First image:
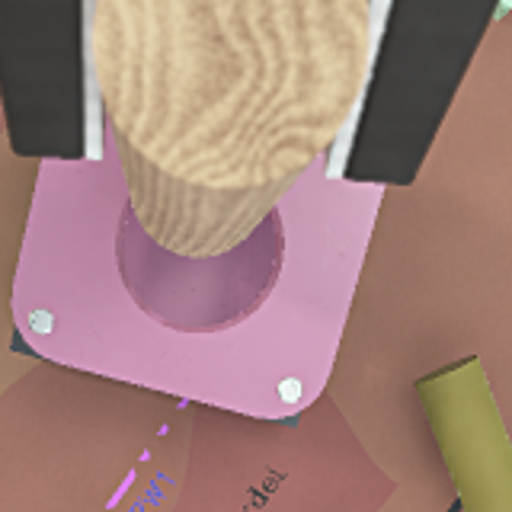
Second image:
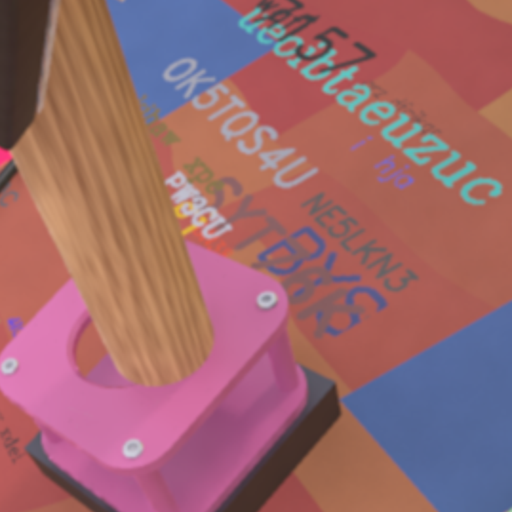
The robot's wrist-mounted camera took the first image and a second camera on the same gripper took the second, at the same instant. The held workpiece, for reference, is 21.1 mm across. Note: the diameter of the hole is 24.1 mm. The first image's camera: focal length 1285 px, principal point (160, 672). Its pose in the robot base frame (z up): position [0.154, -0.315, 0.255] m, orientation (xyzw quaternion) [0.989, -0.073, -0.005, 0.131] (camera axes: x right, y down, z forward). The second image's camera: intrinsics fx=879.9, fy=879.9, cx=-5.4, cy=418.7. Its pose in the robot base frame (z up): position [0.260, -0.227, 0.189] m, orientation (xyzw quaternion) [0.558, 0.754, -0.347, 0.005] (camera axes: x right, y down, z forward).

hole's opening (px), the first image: (199, 246)
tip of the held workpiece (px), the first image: (199, 184)
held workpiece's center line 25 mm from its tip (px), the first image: (203, 164)
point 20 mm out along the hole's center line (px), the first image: (205, 237)
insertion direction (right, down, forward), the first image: [-0.01, -0.26, 0.97]
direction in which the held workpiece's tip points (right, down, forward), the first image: [0.01, -0.26, 0.97]
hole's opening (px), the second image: (125, 336)
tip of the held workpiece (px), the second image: (162, 343)
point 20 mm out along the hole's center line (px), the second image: (95, 275)
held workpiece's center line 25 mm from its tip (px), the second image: (129, 262)
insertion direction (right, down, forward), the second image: [0.39, 0.52, 0.76]
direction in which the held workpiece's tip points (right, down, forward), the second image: [0.39, 0.53, 0.76]
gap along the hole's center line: 0.0 cm
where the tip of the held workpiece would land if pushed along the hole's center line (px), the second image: (162, 344)
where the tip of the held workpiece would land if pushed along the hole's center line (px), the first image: (199, 185)
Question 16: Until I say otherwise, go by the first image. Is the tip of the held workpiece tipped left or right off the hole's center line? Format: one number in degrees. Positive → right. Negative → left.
1
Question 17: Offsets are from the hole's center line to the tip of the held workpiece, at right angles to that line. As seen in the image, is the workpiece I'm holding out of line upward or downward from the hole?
upward
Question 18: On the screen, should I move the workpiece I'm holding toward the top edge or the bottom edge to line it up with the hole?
bottom
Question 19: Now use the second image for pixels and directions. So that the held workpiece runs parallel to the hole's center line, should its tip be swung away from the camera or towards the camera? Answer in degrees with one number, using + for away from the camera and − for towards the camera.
0
